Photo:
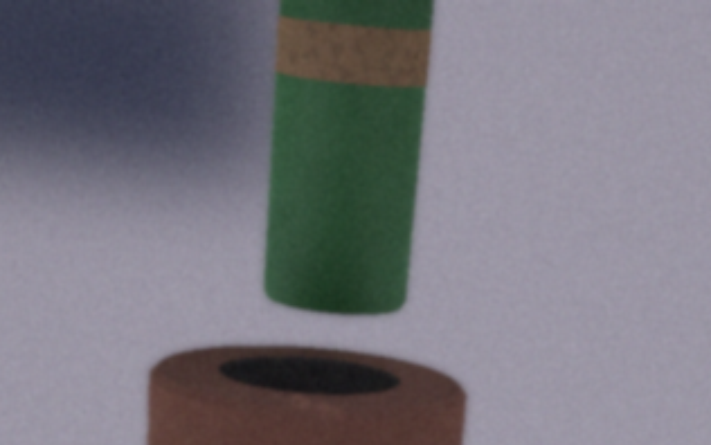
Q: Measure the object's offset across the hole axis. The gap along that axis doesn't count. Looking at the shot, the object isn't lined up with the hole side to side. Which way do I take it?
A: Left
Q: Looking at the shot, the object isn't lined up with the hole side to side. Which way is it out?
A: Right
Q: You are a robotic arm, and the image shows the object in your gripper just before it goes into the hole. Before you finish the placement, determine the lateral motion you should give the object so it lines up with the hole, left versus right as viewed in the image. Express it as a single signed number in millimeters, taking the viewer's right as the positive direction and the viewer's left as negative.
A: -1.1 mm
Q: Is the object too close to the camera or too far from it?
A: Too far
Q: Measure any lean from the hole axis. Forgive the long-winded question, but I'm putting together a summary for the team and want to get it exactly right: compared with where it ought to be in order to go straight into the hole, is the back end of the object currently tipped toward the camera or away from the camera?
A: Toward
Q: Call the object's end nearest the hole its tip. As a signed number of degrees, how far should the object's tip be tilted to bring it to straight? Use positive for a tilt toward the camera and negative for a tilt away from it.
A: +2°
